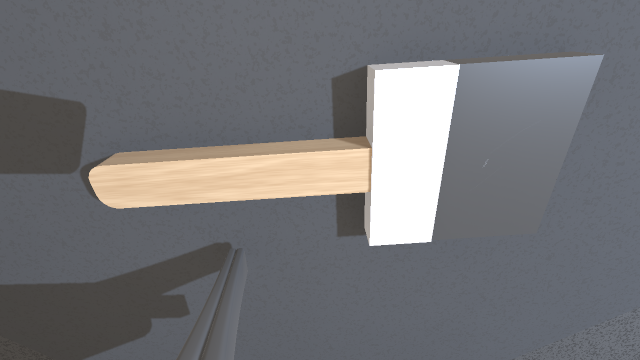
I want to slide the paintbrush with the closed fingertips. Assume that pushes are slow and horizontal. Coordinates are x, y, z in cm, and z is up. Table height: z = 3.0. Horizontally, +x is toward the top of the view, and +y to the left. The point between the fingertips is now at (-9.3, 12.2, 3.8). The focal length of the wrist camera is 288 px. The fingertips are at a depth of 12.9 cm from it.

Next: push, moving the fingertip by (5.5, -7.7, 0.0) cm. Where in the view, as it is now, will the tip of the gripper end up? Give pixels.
(429, 141)

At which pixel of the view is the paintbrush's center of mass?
(388, 162)

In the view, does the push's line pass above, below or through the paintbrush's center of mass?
Through it

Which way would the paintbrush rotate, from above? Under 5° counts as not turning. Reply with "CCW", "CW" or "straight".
straight
